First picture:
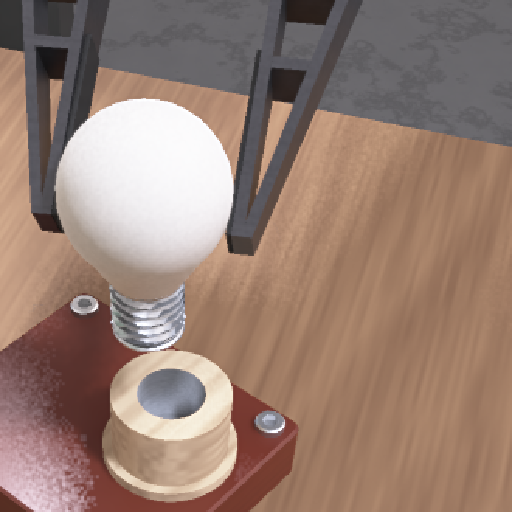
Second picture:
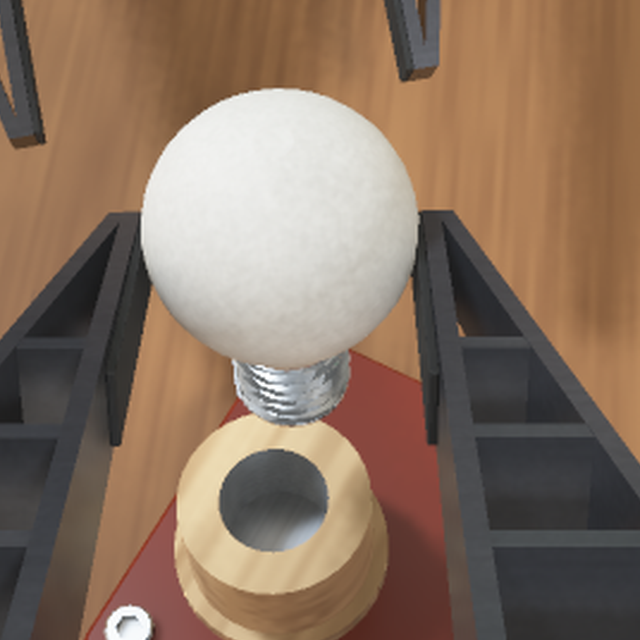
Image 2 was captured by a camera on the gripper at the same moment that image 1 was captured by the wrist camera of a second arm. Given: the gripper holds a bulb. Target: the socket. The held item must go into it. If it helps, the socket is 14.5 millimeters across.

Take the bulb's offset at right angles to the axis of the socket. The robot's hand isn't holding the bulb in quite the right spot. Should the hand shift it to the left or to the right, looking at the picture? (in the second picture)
It should shift it to the left.
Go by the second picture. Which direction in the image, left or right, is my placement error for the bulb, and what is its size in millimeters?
Right, 4.5 mm
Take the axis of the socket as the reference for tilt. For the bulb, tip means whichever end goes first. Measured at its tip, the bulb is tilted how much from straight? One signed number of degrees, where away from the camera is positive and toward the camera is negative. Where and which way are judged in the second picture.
-3°
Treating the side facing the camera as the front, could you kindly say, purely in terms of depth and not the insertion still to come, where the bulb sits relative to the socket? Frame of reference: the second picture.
Behind it
